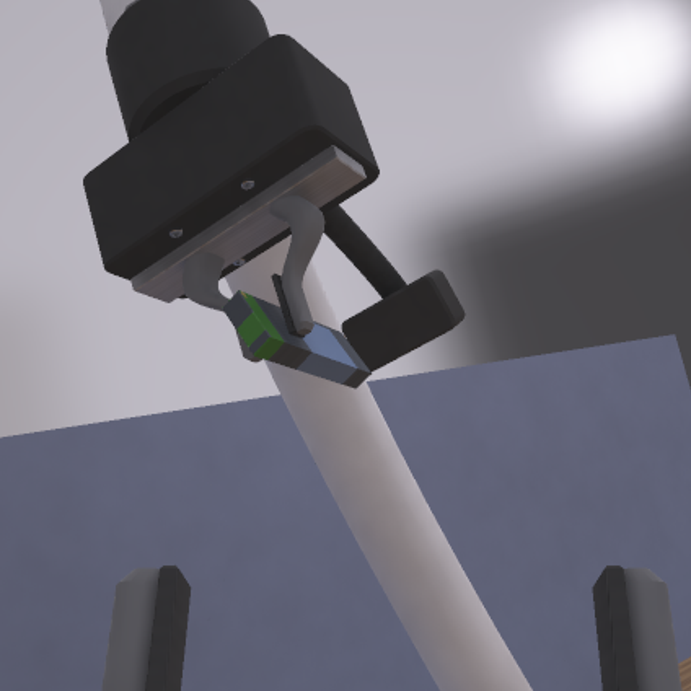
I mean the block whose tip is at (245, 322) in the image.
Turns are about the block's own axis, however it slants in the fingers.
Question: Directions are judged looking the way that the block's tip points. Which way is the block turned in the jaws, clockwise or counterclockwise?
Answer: Clockwise
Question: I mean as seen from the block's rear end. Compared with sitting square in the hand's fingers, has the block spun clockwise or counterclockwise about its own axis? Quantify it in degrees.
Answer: 17.6° clockwise
